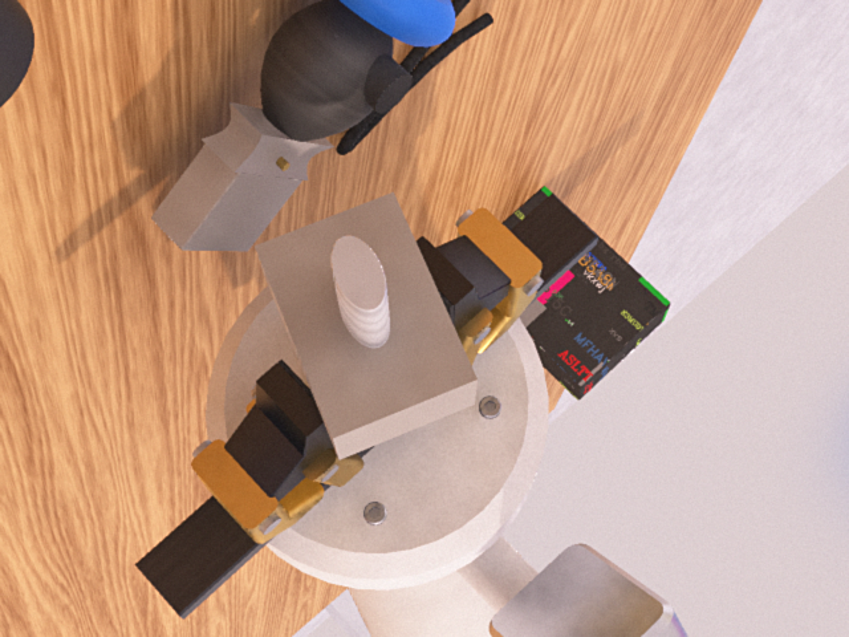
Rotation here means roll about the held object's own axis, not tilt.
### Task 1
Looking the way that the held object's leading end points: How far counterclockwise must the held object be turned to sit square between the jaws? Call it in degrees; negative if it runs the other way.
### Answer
-20
